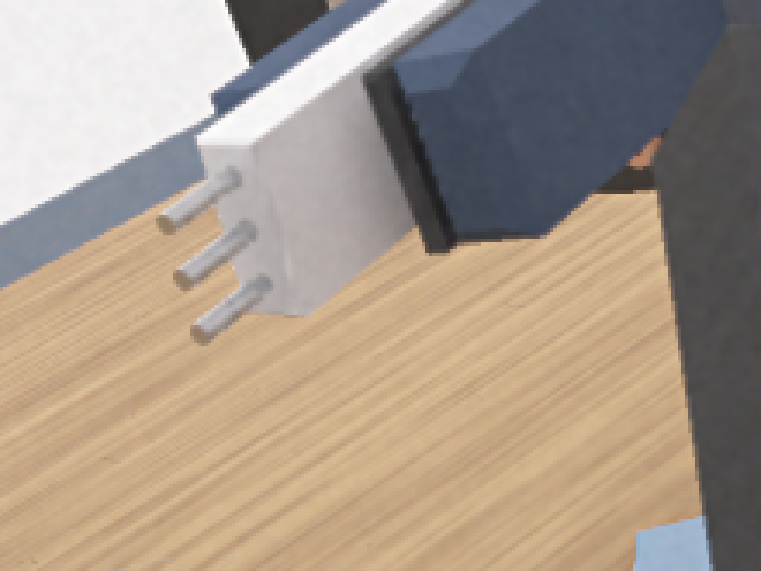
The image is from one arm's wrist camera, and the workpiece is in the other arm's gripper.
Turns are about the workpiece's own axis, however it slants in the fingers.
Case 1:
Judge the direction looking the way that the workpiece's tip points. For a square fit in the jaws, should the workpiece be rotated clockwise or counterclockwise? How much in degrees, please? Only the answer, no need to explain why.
Clockwise, 8°
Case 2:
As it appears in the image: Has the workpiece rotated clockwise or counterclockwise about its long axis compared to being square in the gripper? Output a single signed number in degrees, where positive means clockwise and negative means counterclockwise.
8
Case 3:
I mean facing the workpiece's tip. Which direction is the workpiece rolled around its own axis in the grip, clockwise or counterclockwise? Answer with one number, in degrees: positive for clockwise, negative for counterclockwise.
8
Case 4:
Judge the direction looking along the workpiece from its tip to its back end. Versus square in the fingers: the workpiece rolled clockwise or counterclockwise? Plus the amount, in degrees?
Clockwise, 8°
